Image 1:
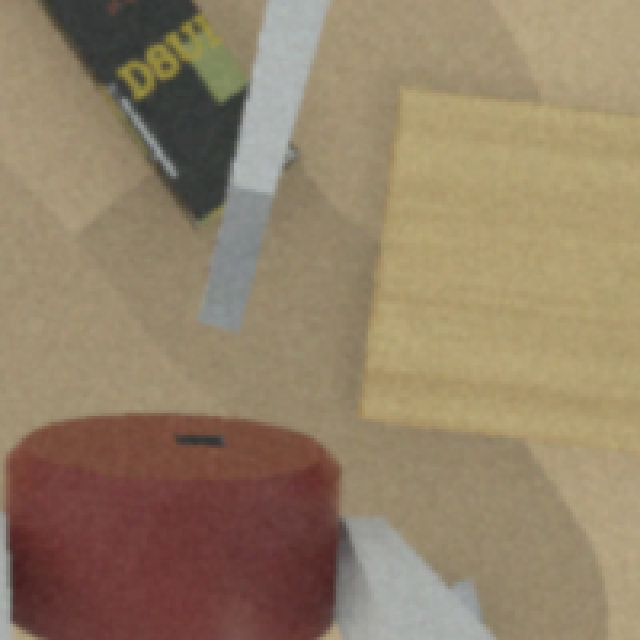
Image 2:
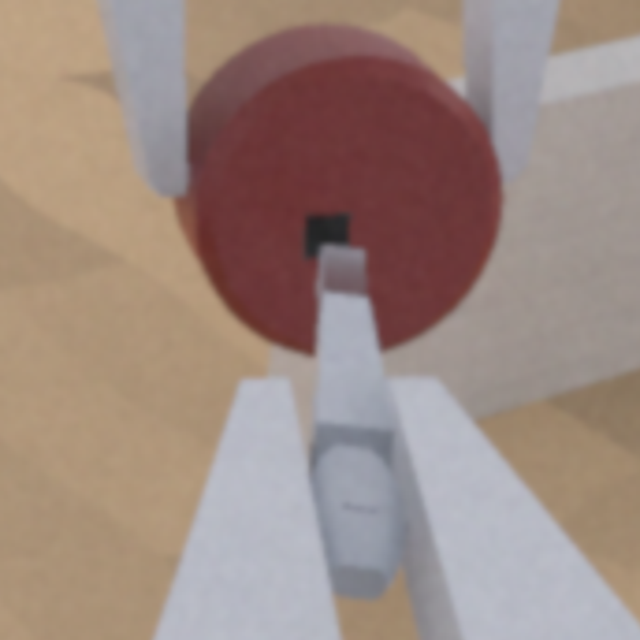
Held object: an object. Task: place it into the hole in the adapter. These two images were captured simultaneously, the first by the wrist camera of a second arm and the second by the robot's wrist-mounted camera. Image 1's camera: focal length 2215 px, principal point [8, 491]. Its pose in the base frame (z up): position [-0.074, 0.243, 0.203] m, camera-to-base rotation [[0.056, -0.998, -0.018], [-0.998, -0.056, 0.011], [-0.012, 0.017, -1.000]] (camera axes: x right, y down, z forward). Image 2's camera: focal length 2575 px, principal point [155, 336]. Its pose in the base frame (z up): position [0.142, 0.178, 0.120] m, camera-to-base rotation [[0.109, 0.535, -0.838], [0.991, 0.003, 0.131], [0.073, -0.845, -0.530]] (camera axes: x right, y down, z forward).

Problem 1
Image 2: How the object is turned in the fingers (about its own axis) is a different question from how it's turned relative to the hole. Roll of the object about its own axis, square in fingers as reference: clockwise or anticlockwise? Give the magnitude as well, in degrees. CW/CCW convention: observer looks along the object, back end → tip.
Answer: 6.3 deg clockwise

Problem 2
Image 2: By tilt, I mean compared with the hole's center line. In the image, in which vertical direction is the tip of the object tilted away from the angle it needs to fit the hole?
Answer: Up

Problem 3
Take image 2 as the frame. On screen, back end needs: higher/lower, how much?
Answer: Higher, 2.1°

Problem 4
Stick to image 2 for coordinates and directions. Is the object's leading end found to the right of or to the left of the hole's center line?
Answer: Left

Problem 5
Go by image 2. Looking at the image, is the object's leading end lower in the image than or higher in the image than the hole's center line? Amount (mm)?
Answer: 0 mm

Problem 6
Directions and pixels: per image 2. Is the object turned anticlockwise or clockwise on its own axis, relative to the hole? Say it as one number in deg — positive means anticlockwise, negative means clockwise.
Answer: -6.4

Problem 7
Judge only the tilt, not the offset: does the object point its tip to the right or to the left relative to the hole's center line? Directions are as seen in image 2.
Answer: Right

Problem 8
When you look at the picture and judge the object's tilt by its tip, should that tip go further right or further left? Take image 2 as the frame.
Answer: The tip should go further left.
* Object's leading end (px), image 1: [218, 325]
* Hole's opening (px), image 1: [200, 440]
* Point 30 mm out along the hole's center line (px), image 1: [213, 114]
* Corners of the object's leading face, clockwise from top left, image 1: [197, 318], [238, 327], [239, 332], [197, 322]
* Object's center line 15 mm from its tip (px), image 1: [257, 164]
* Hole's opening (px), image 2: [327, 236]
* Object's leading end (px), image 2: [340, 266]
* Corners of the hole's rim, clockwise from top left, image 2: [305, 215], [349, 213], [348, 256], [304, 258]
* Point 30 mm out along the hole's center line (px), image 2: [402, 337]
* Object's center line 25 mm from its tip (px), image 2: [345, 367]
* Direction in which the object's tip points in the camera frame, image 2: [0.05, -0.37, 0.93]
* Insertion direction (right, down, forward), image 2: [-0.16, -0.33, 0.93]
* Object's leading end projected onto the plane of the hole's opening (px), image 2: [315, 232]
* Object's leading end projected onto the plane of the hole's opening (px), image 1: [213, 441]

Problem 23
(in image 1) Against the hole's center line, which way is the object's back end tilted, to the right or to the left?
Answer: Right

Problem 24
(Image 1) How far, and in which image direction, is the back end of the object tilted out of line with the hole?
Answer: 11.4° to the right
